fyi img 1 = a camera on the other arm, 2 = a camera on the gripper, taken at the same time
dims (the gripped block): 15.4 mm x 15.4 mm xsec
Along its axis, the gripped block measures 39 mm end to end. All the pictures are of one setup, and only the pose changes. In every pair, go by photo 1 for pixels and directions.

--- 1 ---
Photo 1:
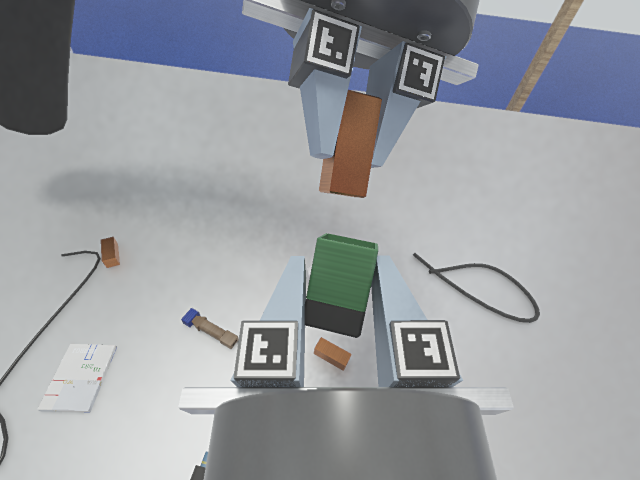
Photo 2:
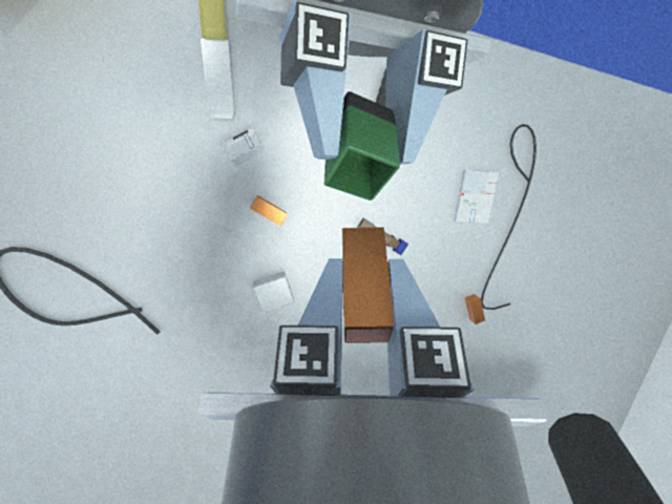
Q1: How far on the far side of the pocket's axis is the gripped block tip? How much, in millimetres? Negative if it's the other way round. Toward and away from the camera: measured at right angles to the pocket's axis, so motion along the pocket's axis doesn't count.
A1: +14.7

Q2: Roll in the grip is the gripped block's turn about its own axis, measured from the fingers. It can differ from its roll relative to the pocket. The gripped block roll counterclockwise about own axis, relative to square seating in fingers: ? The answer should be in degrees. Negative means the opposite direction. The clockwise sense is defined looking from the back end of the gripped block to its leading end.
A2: 0

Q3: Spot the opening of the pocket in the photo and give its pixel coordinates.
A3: (349, 240)

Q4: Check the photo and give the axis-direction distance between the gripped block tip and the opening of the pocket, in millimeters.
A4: 16.2 mm

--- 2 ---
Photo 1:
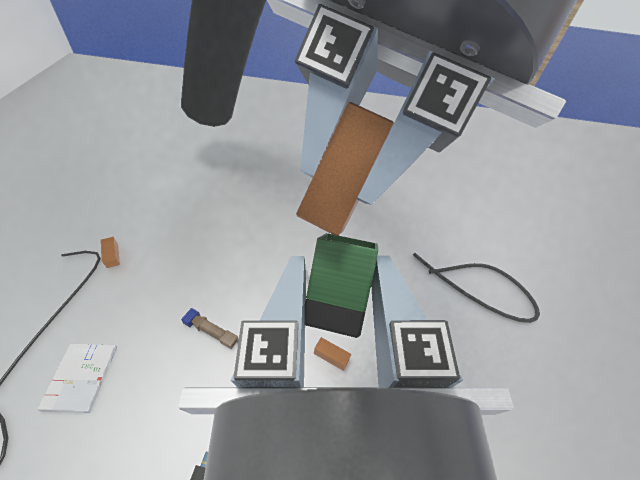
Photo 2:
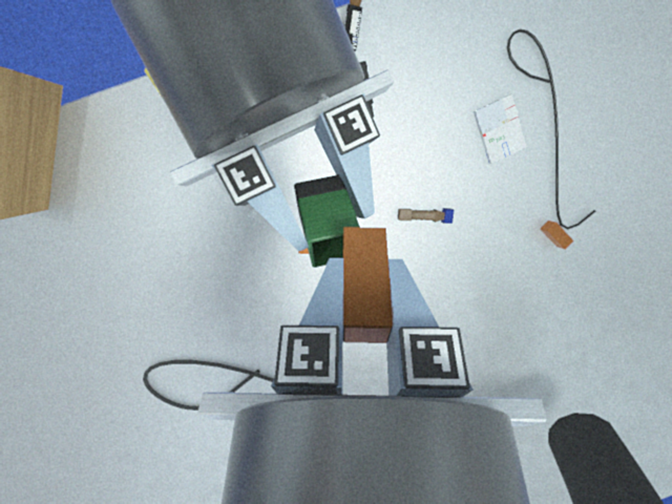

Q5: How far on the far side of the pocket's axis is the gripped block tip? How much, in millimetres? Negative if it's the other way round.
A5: -10.5

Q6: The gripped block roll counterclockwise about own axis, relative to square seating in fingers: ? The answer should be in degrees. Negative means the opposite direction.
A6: 0

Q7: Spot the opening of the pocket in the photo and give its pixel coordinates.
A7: (349, 240)

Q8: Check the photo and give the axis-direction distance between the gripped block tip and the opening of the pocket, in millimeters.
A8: 4.6 mm

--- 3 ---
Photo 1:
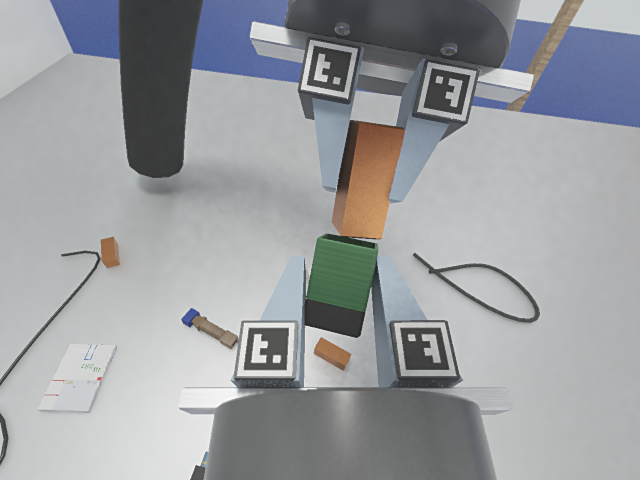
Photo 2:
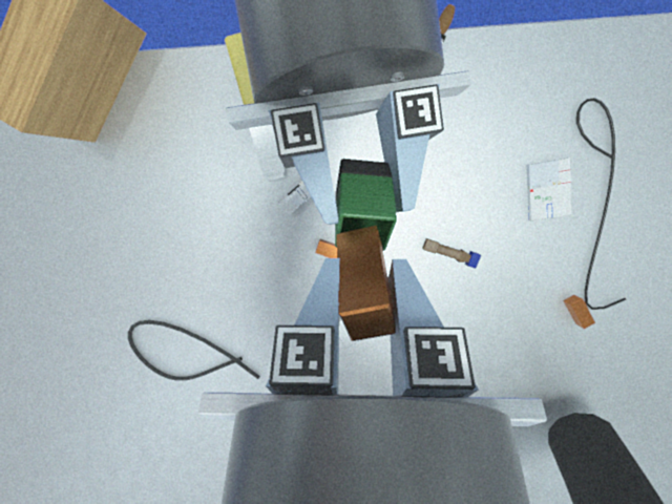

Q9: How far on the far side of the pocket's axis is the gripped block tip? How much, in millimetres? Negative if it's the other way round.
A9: +1.3

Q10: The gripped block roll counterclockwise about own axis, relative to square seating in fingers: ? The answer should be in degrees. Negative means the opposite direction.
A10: +15

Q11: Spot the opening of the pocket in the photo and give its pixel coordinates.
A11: (349, 240)

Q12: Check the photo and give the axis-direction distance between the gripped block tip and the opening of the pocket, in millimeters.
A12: 3.5 mm

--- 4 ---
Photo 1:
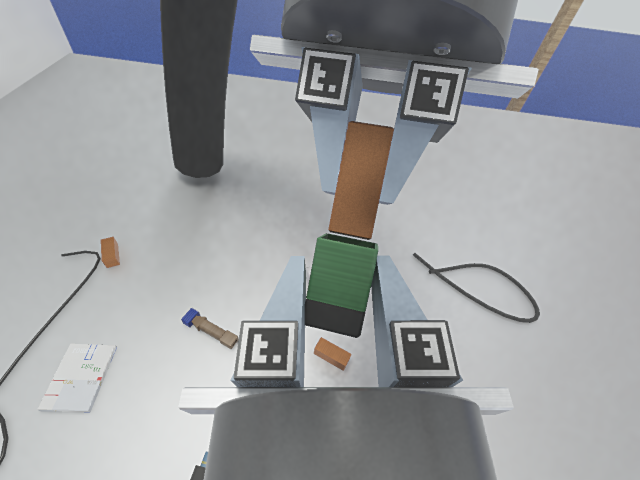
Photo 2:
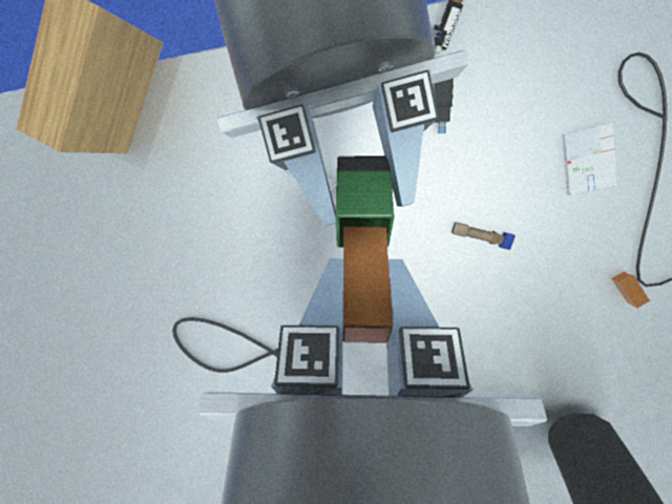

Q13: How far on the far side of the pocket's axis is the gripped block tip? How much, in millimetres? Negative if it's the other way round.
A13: 0.0

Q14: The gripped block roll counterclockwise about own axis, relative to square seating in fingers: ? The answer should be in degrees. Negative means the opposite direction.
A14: 0

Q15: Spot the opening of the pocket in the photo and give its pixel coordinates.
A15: (349, 240)

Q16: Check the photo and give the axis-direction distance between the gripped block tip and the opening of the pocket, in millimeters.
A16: 2.3 mm

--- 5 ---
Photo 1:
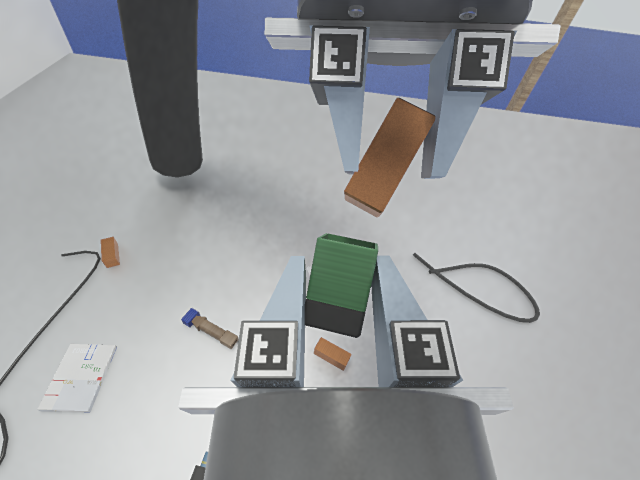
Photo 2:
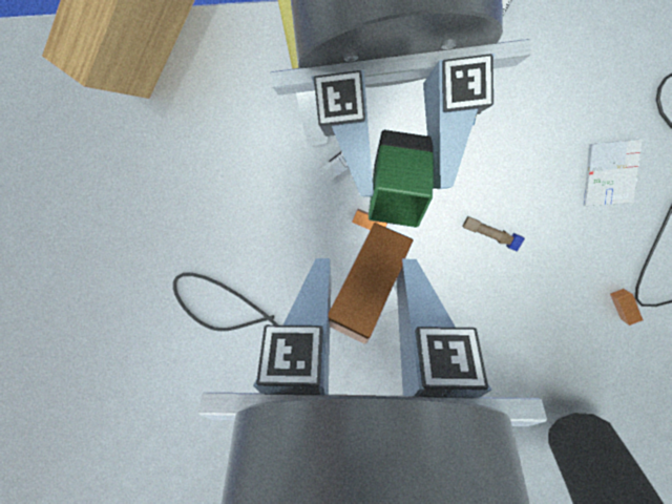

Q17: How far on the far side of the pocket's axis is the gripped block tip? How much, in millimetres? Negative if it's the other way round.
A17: +0.5

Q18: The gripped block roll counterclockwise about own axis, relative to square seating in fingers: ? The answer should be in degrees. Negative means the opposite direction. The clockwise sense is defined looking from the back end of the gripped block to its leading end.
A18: -1

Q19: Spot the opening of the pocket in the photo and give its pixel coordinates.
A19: (349, 240)

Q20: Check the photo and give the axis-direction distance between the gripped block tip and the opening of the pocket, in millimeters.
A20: 13.2 mm
